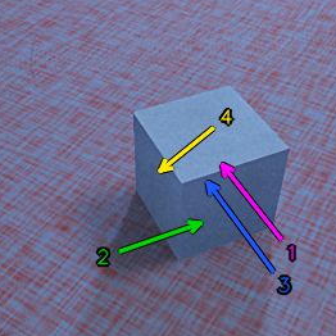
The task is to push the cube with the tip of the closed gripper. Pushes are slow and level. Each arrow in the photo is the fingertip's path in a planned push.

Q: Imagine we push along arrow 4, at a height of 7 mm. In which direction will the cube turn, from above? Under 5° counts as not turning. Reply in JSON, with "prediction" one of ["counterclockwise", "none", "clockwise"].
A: {"prediction": "counterclockwise"}
